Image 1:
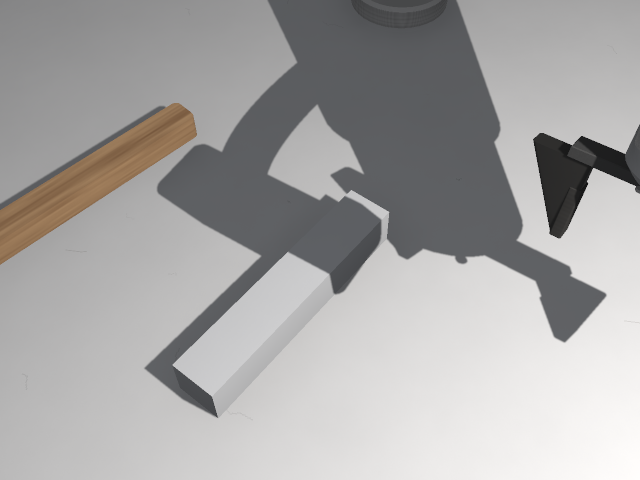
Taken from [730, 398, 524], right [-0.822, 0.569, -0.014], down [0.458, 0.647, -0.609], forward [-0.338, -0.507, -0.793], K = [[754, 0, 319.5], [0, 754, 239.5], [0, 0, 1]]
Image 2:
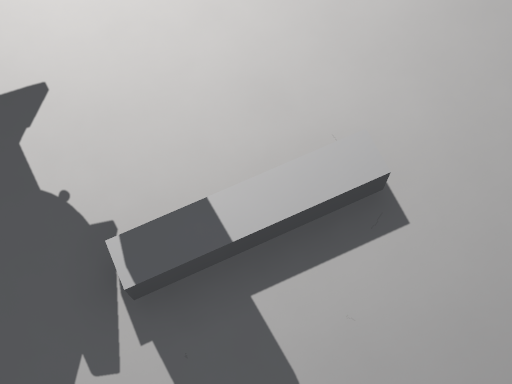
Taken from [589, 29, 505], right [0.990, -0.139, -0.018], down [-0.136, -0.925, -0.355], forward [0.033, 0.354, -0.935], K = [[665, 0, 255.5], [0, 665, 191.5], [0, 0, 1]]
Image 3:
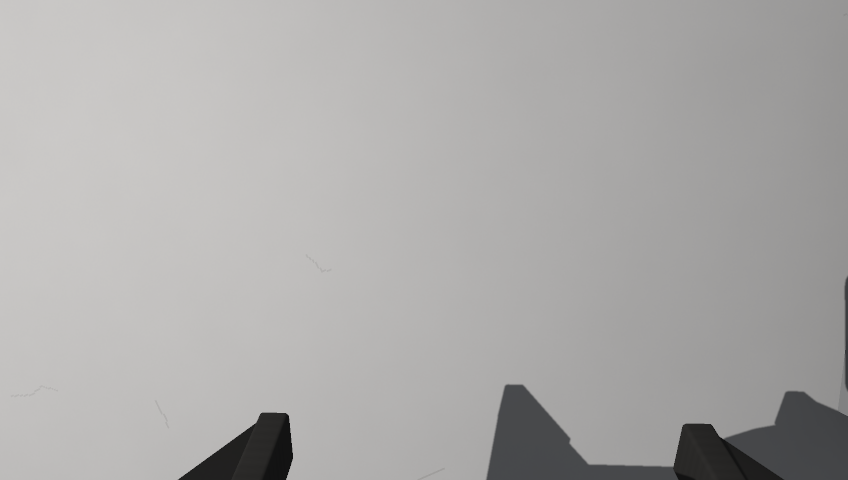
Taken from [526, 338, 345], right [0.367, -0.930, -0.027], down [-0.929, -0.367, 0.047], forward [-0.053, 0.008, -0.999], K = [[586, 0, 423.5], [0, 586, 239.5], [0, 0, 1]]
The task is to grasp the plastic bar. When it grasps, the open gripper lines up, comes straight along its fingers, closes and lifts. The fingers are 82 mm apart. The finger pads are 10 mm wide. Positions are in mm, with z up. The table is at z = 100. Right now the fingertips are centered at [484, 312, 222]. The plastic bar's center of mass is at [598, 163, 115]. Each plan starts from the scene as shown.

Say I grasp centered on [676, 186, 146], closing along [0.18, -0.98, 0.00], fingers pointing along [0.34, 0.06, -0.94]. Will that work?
No

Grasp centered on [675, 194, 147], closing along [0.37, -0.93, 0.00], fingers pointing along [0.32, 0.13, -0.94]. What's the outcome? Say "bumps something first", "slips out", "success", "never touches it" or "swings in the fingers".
never touches it

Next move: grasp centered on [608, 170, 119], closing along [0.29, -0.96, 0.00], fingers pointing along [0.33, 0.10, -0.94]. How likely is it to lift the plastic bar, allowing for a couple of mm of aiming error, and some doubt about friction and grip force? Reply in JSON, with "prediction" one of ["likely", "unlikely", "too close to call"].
{"prediction": "likely"}
